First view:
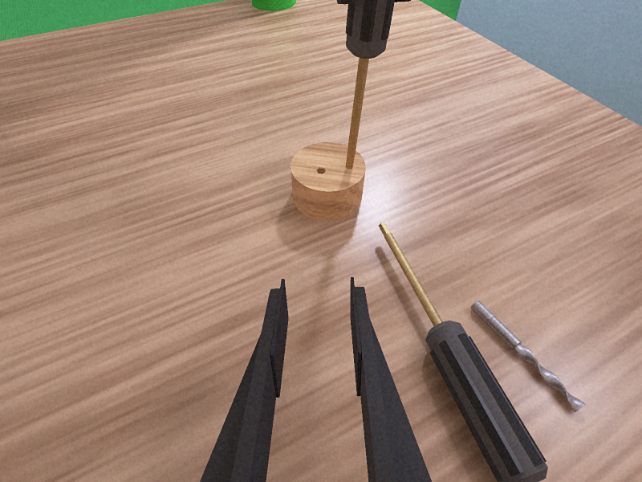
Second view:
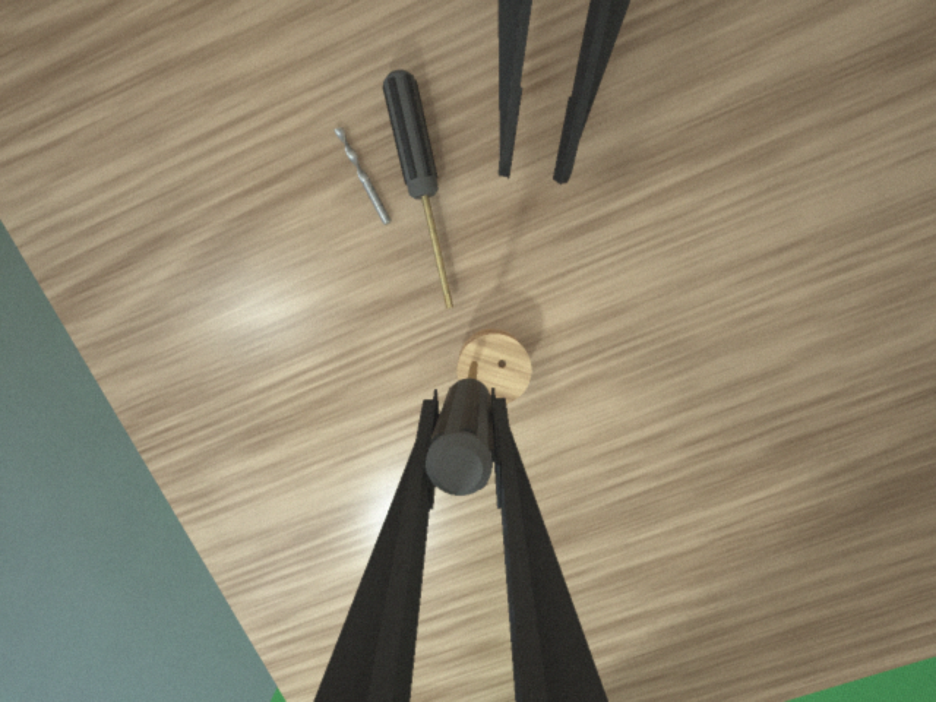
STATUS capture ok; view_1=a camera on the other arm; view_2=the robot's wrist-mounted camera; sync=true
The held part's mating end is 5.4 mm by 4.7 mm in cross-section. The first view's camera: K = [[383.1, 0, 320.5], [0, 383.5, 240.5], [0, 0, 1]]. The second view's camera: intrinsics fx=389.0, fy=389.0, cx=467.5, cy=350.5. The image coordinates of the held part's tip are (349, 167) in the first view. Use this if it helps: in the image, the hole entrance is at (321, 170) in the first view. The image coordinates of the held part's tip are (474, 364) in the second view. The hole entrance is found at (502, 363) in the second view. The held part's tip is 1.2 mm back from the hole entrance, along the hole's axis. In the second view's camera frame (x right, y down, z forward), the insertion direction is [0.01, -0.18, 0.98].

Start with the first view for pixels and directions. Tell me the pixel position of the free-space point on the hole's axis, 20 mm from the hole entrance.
(321, 146)
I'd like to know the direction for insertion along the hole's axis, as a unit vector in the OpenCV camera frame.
[-0.01, 0.63, 0.78]
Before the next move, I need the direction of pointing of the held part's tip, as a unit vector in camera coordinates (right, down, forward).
[-0.05, 0.62, 0.78]
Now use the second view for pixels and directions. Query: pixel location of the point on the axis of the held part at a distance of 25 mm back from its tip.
(472, 372)
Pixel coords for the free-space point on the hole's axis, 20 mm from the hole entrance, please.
(504, 370)
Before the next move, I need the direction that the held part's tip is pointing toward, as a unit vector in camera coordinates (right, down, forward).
[0.05, -0.17, 0.98]
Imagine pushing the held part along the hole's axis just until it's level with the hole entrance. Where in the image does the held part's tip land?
(474, 364)
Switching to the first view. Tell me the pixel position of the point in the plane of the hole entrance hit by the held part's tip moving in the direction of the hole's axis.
(349, 168)
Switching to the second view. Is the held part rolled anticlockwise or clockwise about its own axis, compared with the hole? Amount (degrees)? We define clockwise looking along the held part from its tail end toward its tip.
Unclear from this view: somewhere between 4° anticlockwise and 48° anticlockwise. I'd look again from closer, or from another side.
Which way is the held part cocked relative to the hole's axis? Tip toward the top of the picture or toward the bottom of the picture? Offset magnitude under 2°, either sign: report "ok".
ok
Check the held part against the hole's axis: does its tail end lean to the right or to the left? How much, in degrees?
2° left
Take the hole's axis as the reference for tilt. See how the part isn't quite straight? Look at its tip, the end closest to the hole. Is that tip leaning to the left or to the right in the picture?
Right
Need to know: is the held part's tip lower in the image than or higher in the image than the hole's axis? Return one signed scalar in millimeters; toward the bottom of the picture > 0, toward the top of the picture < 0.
+0.2
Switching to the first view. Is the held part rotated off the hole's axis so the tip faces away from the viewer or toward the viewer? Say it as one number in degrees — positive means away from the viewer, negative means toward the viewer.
0
